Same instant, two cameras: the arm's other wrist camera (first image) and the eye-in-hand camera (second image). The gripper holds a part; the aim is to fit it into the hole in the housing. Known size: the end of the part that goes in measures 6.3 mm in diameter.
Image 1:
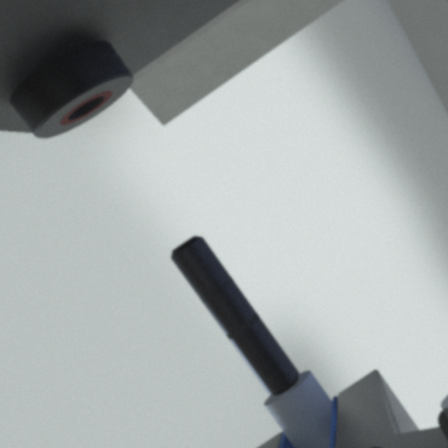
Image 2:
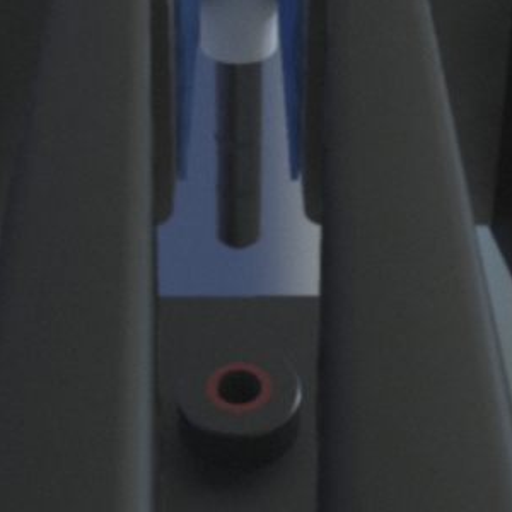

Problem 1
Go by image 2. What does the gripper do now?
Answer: It's lined up and straight, so slide it straight in.
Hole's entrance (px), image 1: [86, 107]
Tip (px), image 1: [183, 242]
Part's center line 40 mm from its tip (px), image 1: [320, 434]
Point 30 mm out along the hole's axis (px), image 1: [197, 259]
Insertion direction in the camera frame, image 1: [-0.56, -0.82, -0.13]
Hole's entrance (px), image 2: [238, 387]
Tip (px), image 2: [238, 238]
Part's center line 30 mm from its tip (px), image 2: [238, 45]
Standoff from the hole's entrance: 26 mm
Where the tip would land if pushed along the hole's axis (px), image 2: [240, 387]
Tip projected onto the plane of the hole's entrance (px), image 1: [85, 108]
